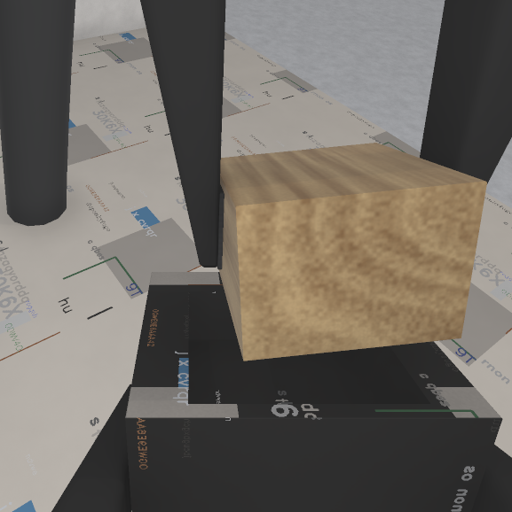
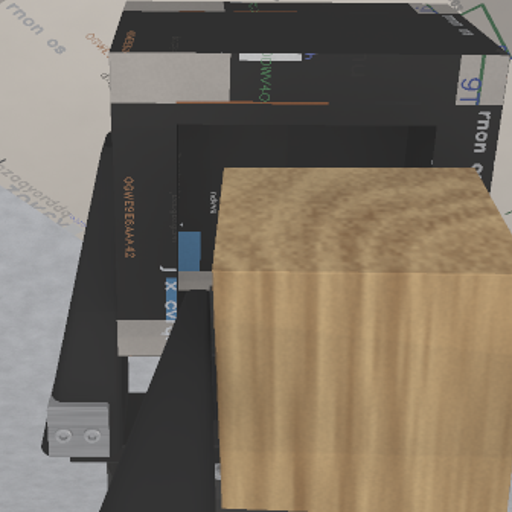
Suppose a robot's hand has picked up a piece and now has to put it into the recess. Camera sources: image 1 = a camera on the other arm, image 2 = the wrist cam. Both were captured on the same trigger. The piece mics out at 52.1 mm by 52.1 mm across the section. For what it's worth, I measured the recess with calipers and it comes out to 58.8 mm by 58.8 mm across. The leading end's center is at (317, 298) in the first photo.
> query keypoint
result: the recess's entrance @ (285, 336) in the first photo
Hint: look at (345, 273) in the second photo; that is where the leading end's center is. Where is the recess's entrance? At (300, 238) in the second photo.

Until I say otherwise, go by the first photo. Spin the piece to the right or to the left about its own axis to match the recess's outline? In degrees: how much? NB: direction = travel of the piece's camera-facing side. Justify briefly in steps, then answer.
Across its leading end, its midline runs from (228, 307) to (406, 289)
Matched to the recess, that would run from (228, 305) to (408, 291)
So it's rolled about 3° to the right
=> 3 degrees left

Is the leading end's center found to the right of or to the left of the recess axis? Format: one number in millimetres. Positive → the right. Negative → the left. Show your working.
Leading end at (317, 298), recess at (285, 336)
Gap along the axis ≈ 13.3 mm
Pushed straight in, it lands at (313, 337)
Its miss has a component of 27.6 px to the right
Scale that way ≈ 3.42 px/mm
Offset = 27.6 / 3.42 = 8.1 mm
=> 8.1

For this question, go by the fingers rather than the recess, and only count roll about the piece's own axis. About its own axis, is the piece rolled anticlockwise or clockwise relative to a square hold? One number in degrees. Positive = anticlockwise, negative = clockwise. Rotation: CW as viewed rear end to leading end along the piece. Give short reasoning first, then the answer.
Across its leading end, its midline runs from (228, 307) to (406, 289)
Square in the fingers, that would run from (228, 306) to (407, 290)
So it's rolled about 1° anticlockwise
=> 1

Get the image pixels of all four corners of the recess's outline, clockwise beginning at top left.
(188, 291), (350, 291), (430, 403), (188, 403)

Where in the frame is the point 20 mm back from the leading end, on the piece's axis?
(319, 234)

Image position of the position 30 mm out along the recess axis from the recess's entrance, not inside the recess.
(294, 244)

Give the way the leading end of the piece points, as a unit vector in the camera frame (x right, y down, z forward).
[0.09, 0.92, 0.38]

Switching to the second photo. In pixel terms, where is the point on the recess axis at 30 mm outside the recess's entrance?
(319, 319)

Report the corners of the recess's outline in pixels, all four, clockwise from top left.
(176, 124), (436, 126), (411, 341), (176, 341)

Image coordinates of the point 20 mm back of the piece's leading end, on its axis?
(354, 332)

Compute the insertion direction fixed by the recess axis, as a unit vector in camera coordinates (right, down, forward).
[-0.01, -0.32, 0.95]

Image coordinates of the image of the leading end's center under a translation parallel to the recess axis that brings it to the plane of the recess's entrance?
(334, 240)
